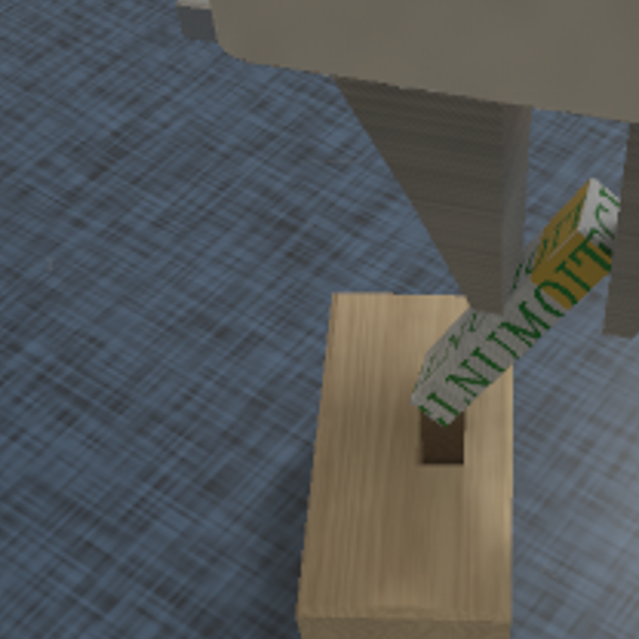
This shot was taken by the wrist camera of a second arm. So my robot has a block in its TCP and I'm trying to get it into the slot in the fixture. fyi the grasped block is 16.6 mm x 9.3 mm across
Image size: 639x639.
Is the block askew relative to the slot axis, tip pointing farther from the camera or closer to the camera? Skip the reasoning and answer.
farther
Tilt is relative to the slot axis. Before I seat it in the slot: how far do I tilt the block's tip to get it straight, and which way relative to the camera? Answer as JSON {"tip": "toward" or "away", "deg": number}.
{"tip": "toward", "deg": 2}
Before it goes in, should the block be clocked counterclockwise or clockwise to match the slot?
counterclockwise
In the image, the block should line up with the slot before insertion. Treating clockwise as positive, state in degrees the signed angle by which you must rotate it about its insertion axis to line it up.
-13°
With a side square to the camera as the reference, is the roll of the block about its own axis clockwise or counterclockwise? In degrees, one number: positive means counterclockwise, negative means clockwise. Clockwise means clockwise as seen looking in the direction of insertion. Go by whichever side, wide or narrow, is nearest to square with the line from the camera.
17
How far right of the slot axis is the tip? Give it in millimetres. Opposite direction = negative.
-1
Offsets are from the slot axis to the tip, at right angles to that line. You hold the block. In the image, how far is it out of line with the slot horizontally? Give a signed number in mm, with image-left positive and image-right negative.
+1 mm
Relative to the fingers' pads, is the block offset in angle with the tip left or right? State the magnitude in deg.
left, 35°
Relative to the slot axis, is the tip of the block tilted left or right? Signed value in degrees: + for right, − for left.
-35
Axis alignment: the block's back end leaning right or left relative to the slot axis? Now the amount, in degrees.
right, 35°
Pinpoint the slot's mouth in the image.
(441, 433)
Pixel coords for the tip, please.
(434, 391)
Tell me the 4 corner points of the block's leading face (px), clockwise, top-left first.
(427, 357), (455, 378), (441, 424), (411, 404)
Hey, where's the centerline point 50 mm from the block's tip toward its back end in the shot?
(588, 235)
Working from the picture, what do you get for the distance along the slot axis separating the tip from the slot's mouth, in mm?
10 mm
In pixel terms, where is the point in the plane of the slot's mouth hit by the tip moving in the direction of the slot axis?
(435, 421)
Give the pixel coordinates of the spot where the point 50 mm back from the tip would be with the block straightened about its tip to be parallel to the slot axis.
(427, 190)
